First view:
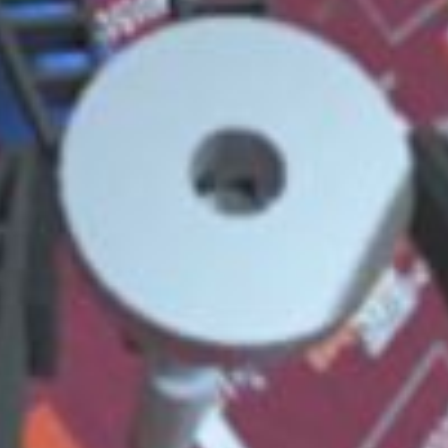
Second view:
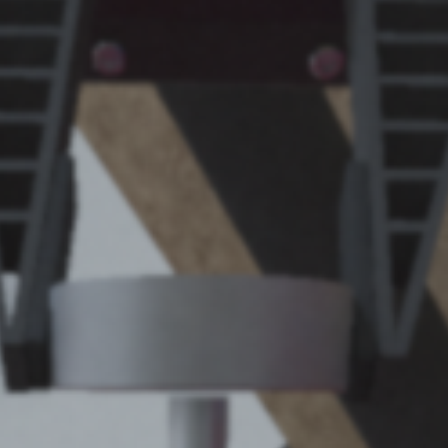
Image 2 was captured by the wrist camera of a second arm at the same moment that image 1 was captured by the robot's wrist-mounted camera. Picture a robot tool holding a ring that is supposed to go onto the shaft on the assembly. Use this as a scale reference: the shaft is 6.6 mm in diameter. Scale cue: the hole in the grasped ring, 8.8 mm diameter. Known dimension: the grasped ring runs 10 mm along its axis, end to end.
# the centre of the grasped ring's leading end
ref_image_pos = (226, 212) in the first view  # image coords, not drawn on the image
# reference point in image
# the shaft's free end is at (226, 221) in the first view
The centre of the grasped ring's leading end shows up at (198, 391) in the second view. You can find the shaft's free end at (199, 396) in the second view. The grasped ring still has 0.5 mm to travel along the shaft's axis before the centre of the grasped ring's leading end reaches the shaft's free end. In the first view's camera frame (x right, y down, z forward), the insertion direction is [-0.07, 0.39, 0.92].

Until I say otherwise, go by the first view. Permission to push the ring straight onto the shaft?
Yes. It's lined up and straight, so slide it straight on.
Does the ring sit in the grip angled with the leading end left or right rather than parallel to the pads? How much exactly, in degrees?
Left, 1.5°
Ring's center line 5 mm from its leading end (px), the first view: (232, 192)
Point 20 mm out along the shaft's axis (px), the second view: (202, 191)
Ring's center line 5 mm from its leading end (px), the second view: (200, 341)
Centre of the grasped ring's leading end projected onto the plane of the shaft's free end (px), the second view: (198, 396)
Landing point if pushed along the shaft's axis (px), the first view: (226, 213)
